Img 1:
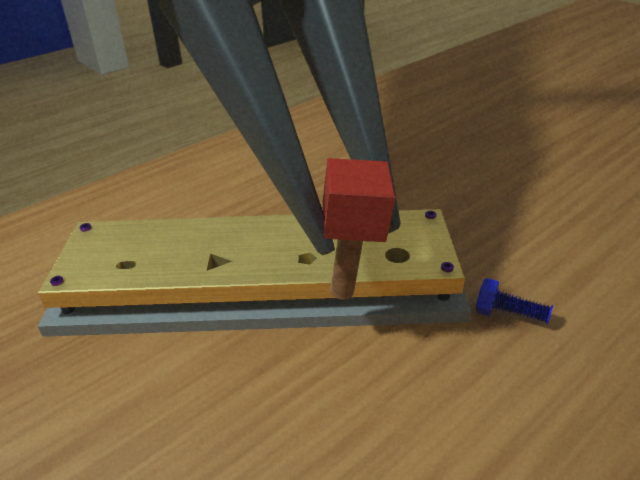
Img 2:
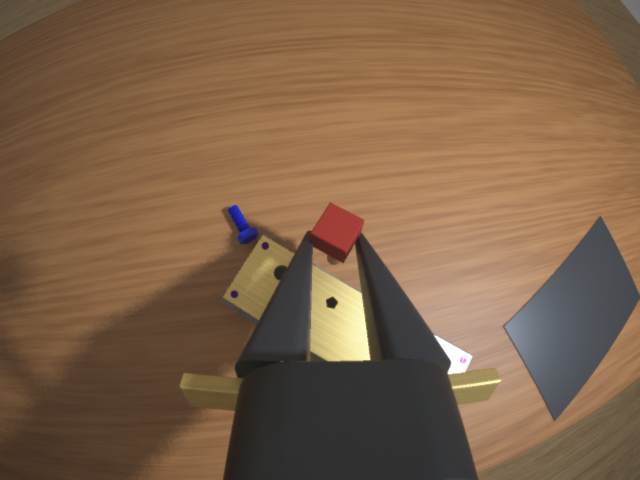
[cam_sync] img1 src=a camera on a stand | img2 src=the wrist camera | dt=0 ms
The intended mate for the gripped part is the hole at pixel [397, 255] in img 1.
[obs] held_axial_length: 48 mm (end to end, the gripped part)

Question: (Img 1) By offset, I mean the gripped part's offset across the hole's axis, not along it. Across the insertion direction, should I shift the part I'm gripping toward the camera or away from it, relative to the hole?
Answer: I should shift it away from the camera.

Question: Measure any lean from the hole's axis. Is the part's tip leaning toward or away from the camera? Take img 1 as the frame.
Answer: It's leaning away from the camera.

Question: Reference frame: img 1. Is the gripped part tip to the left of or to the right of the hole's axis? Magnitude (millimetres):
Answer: Left, 19.9 mm

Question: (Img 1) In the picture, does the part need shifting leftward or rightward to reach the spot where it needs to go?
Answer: It needs shifting rightward.

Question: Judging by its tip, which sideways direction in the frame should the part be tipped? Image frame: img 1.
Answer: Right
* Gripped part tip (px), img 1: (342, 291)
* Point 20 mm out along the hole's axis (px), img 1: (400, 212)
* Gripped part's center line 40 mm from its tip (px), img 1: (356, 198)
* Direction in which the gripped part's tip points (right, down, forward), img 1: [-0.08, 0.76, 0.64]
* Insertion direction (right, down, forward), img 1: [0.03, 0.80, 0.60]
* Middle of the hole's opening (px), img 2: (281, 272)
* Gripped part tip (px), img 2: (333, 258)
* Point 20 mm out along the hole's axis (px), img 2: (280, 266)
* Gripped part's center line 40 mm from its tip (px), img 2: (337, 232)
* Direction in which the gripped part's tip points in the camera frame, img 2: [0.00, 0.37, 0.93]
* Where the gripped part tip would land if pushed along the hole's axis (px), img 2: (333, 259)
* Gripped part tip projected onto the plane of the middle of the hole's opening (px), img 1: (342, 298)

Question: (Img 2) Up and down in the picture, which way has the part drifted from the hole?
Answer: Up
